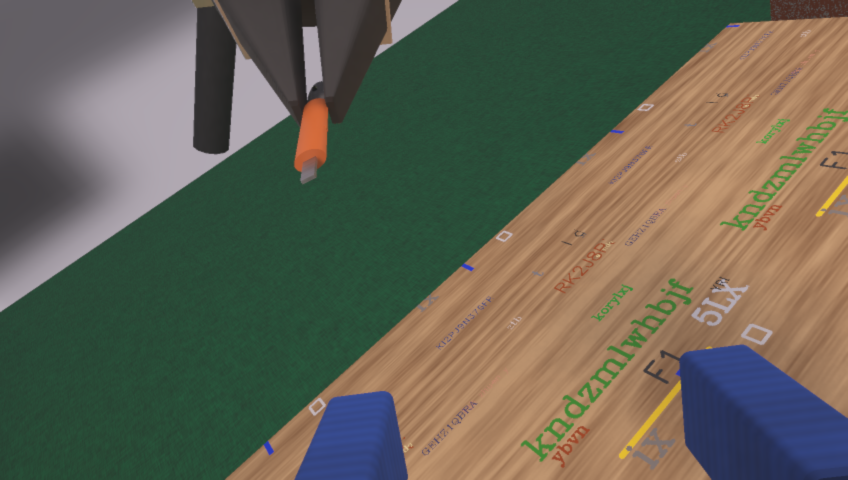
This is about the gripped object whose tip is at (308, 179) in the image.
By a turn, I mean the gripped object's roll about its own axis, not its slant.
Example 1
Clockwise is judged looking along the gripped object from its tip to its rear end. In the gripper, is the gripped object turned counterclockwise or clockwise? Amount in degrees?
Counterclockwise, 19°
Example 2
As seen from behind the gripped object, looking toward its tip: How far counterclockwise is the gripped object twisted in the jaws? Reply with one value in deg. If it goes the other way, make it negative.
-19
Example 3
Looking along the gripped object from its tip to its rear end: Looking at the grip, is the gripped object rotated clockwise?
No
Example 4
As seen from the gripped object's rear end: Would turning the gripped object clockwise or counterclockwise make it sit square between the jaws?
Counterclockwise
